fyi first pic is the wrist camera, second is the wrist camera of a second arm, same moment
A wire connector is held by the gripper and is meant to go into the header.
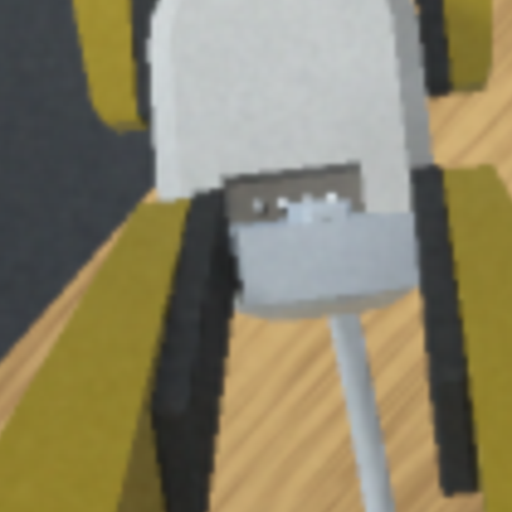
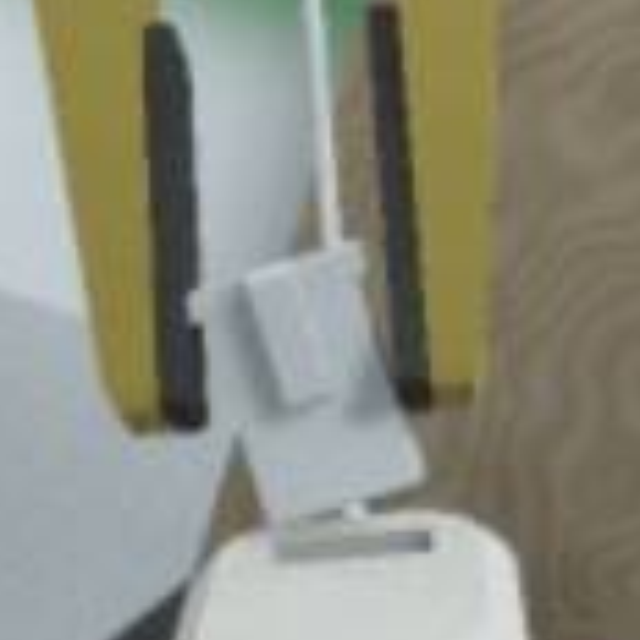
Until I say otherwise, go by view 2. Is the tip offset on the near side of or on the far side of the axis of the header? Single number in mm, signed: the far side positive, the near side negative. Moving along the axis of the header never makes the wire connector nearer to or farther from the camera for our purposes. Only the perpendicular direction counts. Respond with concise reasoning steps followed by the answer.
Tip at [349, 500], header at [351, 546]
Gap along the axis ≈ 2.0 mm
Pushed straight in, it lands at [352, 527]
Its miss has a component of 19.4 px to the far side
Scale that way ≈ 4.86 px/mm
Offset = 19.4 / 4.86 = 4.0 mm
=> 4.0
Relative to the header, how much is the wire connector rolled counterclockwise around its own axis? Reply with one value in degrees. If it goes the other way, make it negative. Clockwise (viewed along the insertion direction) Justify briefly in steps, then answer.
Across its tip, its midline runs from [275, 523] to [423, 478]
Matched to the header, that would run from [275, 523] to [423, 478]
So it's rolled about 0°
=> 0
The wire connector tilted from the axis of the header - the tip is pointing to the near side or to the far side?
Near side
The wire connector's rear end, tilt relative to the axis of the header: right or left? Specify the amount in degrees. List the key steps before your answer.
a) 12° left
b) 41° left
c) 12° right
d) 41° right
Tip at [349, 500]
10 mm back along its center line: [306, 368]
If it were straight, that would be at [335, 366]
The difference has a component of 29.4 px left
At about 14.33 px/mm, that's 29.4 / 14.33 = 2.1 mm
Its rear end leans asin(2.1 / 10) = 12° that way, so its tip points right
=> a
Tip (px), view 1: [296, 248]
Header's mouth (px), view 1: [293, 199]
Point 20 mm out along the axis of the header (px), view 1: [268, 172]
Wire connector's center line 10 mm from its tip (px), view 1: [315, 253]
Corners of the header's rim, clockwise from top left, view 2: [272, 541], [432, 527], [433, 551], [268, 566]
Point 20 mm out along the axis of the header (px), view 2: [322, 267]
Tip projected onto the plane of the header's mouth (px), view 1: [298, 250]
